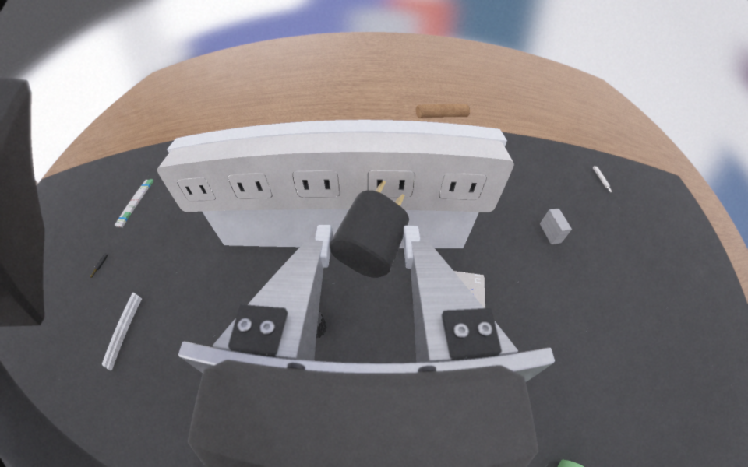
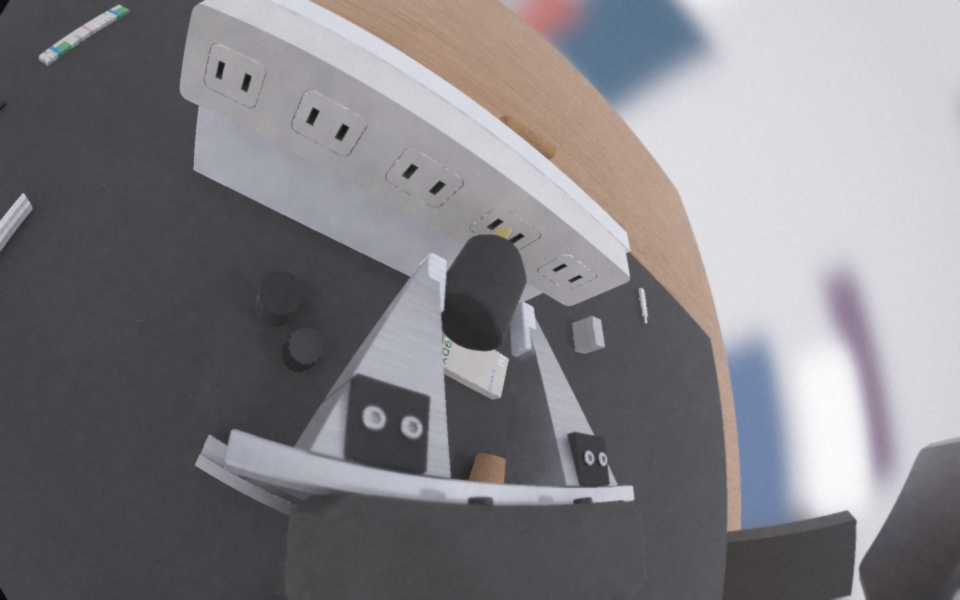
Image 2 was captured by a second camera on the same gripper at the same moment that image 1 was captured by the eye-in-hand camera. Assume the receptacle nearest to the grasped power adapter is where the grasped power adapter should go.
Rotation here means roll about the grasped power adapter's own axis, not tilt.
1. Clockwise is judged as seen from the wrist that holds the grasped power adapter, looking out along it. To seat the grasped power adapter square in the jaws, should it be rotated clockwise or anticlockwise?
Anticlockwise

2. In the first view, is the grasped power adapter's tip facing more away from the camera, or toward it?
Away

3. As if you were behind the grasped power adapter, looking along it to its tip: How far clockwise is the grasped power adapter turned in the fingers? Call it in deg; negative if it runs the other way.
30

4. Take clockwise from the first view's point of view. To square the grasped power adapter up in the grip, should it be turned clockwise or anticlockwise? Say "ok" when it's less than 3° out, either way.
Anticlockwise
